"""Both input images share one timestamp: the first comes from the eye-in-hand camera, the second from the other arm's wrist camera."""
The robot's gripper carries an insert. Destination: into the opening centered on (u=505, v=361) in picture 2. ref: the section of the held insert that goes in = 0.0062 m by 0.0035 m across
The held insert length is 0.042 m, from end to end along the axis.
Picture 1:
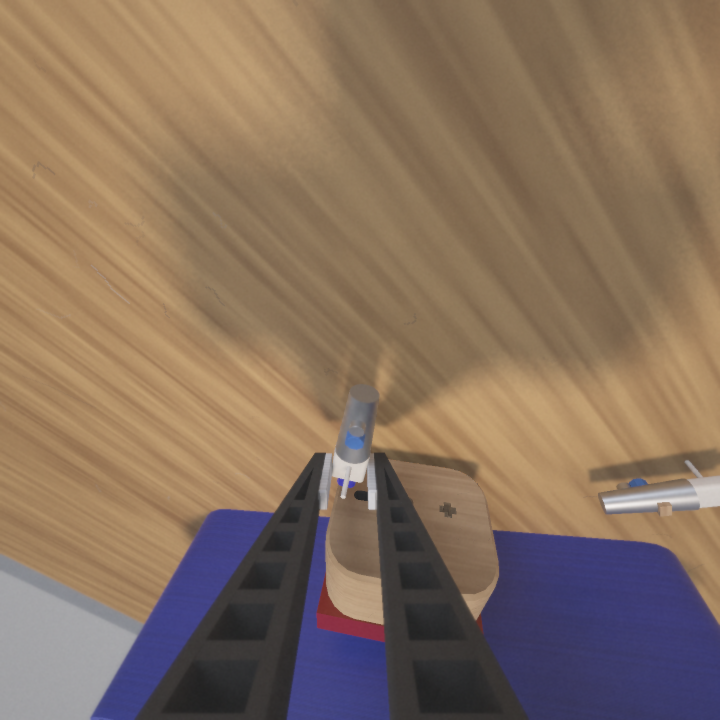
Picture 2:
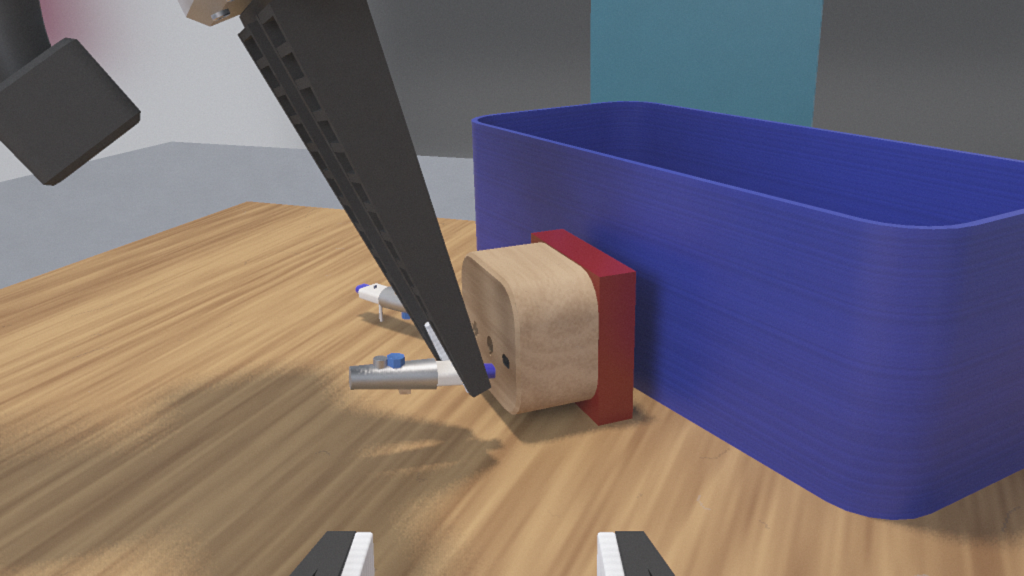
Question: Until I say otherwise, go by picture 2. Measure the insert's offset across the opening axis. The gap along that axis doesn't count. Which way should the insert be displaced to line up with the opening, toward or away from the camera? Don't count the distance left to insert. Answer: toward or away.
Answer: away
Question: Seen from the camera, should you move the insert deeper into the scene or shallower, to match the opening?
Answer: Deeper
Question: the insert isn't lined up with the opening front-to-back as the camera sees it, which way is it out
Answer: forward, toward the camera
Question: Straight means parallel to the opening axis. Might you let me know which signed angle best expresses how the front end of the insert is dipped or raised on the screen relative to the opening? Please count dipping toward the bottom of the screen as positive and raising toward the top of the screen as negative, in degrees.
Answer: +7°
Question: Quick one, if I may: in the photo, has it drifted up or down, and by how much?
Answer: Down, 2.1 mm
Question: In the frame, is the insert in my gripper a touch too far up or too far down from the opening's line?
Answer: down
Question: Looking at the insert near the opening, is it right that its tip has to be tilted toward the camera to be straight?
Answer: No
